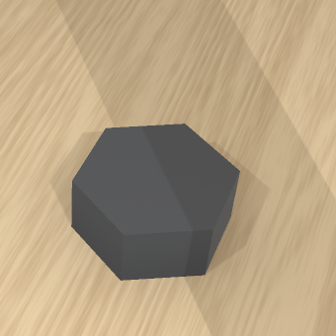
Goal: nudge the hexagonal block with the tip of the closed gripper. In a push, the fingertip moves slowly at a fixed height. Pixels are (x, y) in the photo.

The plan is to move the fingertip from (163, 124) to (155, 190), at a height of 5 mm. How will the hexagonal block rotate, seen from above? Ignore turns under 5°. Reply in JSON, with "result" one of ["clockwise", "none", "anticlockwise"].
{"result": "none"}
